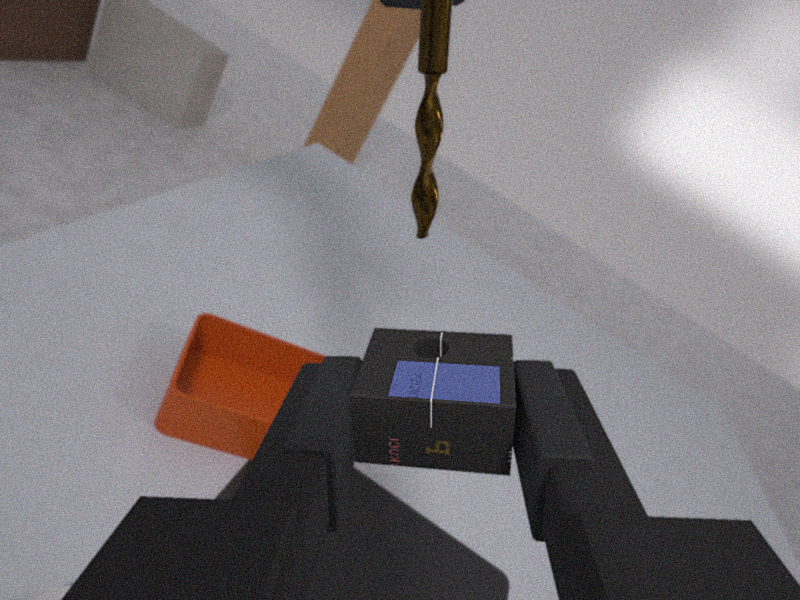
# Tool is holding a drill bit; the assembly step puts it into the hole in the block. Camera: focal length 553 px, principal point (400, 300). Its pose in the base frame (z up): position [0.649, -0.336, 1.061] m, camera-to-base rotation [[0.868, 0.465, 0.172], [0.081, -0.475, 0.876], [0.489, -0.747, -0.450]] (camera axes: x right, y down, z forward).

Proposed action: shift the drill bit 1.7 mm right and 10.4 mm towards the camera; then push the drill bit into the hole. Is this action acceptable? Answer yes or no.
No. Swing the drill bit's tail end 4.1 degrees left and 4.7 degrees towards the camera, pivoting on its leading end. Then make that move, and push it straight in.

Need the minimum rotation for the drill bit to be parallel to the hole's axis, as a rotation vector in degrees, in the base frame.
[4, -4, 3]

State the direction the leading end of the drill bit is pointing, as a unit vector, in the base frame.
[0.46, -0.09, -0.88]

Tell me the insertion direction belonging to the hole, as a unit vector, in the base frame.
[0.52, 0.00, -0.85]

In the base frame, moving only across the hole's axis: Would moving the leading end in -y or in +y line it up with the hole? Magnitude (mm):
-y, 10.3 mm
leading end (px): (422, 235)
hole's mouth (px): (431, 347)
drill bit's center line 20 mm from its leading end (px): (427, 145)
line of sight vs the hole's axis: 56.8 degrees
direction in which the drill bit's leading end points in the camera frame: [-0.04, 0.92, 0.40]
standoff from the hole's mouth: 24.0 mm
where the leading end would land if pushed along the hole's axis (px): (423, 325)
